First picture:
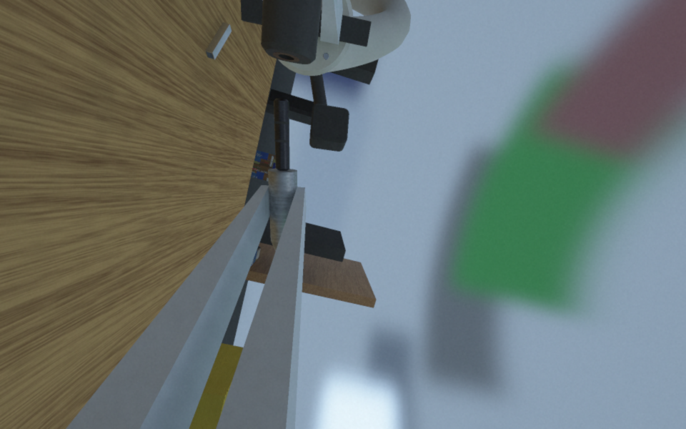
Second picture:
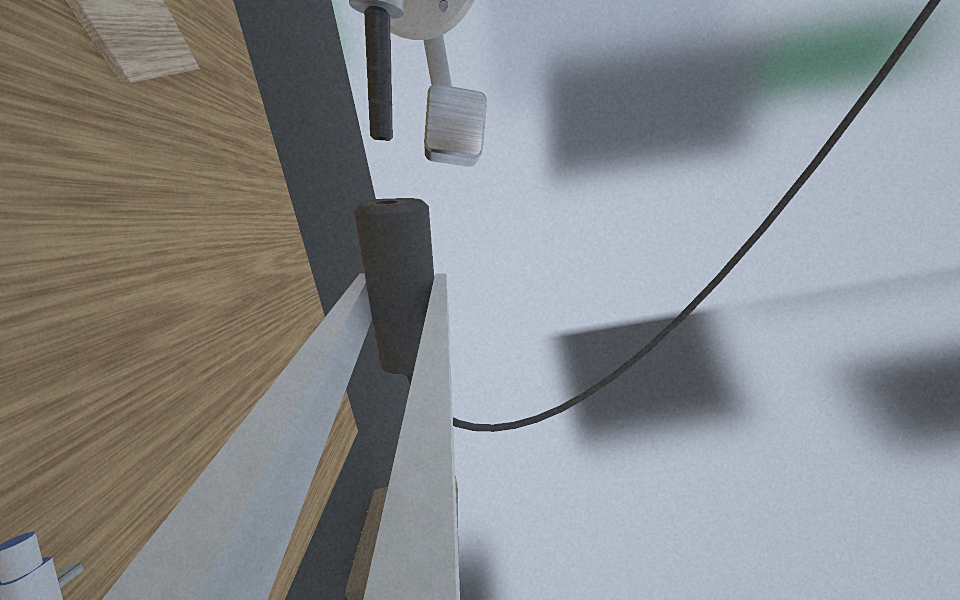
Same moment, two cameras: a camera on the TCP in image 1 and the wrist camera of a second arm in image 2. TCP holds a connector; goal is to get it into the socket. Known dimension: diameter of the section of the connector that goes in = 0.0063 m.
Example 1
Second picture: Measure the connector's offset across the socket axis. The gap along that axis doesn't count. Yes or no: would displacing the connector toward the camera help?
Yes

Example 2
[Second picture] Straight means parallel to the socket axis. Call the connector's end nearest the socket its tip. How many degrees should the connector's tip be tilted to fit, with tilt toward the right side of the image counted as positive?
6°

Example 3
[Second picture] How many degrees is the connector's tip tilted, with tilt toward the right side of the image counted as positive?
-6°

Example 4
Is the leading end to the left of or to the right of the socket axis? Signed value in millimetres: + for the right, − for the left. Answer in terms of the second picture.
1
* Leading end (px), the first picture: (281, 99)
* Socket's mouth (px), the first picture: (286, 57)
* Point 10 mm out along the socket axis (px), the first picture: (284, 83)
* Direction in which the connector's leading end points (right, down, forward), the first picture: [0.05, -0.95, -0.30]
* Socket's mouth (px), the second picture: (386, 202)
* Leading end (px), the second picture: (381, 140)
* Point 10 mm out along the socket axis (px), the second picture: (382, 166)
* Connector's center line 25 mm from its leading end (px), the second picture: (377, 33)
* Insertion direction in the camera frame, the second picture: [0.02, 0.91, 0.42]
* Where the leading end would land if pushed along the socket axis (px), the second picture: (389, 200)
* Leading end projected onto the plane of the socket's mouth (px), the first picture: (284, 54)
